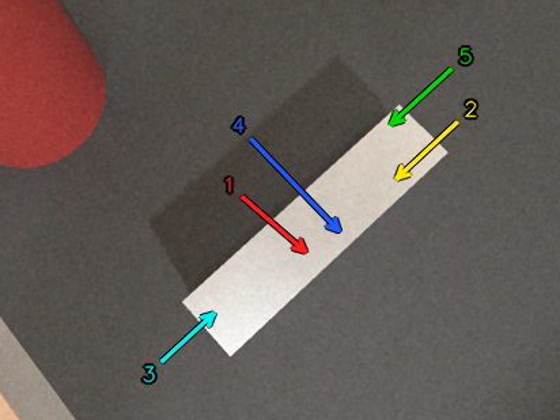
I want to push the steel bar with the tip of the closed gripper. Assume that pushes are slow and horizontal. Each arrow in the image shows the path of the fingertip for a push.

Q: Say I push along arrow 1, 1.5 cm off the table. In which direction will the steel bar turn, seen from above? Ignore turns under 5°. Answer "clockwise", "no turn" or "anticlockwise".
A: anticlockwise
